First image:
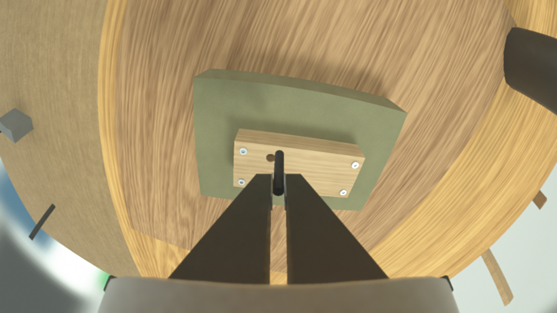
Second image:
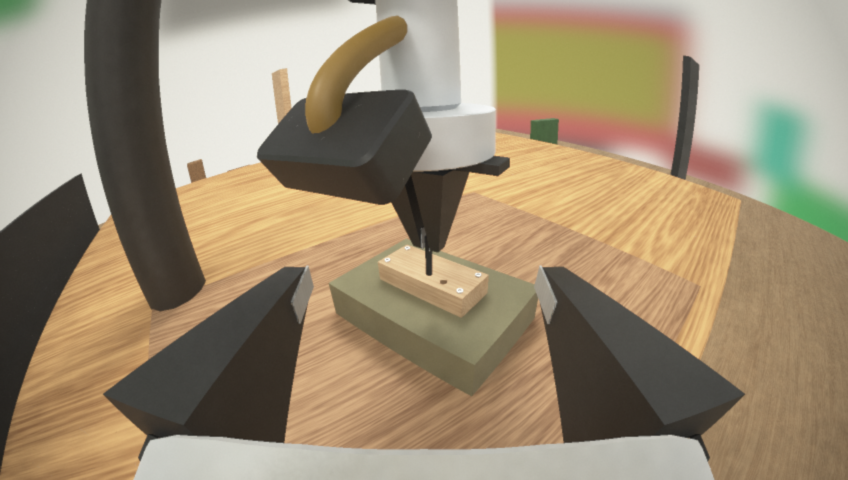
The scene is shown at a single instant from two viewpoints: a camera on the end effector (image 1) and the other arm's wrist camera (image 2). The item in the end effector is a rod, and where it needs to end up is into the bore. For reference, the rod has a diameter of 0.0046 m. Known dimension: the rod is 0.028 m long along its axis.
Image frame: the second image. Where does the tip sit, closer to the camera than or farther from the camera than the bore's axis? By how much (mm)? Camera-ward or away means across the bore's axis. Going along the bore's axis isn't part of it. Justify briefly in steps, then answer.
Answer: The second image: tip at (429, 274), bore at (443, 281)
The first image: tip at (279, 153), bore at (270, 158)
Let g be the gap along the axis, d the offset away from the second image's camera, and s the offset to the right in the second image
s ≈ -9.4 mm
In the second image it looks 5.4 mm out along the axis: 0.82 g + 0.57 d + 0.01 s = 5.4
In the first image it looks 4.3 mm across the axis (right is positive): 0.57 d - 0.82 s = 4.3
Solving: g = 10.9 mm, d = -6.0 mm
Answer: closer, 6.0 mm

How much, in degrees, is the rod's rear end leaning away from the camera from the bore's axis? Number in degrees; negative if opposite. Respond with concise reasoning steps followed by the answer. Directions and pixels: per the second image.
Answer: Tip at (429, 274)
20 mm back along its center line: (428, 247)
If it were straight, that would be at (427, 247)
The difference has a component of 0.2 px closer to the camera
At about 0.77 px/mm, that's 0.2 / 0.77 = 0.3 mm
Its rear end leans asin(0.3 / 20) = 1° that way, so its tip points farther from the camera
Answer: -1
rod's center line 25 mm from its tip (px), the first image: (278, 186)
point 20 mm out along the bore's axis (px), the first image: (269, 180)
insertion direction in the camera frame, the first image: [0.00, -0.55, 0.84]
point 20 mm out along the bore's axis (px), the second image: (442, 257)
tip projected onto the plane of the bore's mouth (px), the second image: (429, 287)
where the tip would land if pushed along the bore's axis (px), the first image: (279, 143)

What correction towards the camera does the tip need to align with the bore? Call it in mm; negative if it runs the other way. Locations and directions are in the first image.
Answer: -10.0

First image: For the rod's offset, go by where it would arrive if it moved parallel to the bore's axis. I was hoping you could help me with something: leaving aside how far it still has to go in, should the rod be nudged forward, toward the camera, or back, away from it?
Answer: back
